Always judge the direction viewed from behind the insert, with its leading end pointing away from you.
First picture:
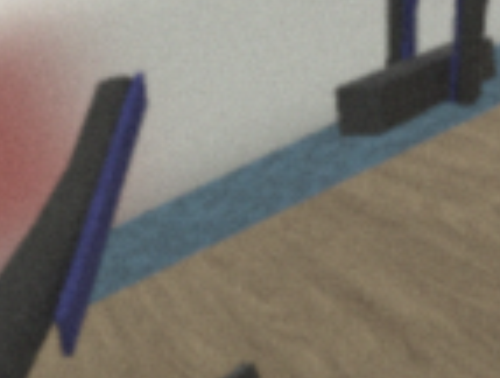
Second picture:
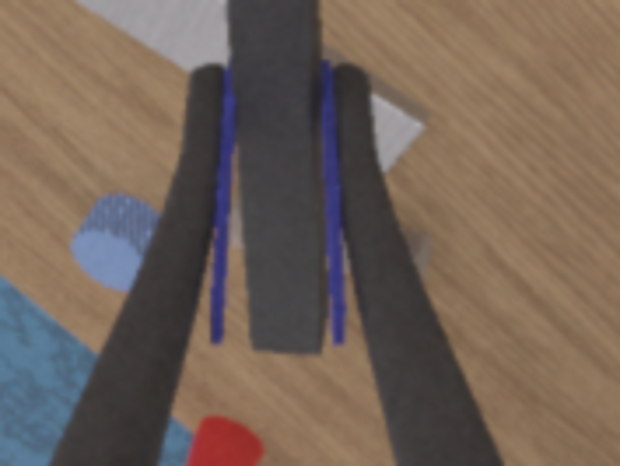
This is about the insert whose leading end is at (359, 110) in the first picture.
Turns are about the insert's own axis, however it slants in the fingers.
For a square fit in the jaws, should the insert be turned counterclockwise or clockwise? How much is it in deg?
9° counterclockwise

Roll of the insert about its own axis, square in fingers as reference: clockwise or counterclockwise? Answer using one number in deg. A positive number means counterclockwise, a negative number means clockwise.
-9

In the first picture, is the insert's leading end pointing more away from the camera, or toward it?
toward
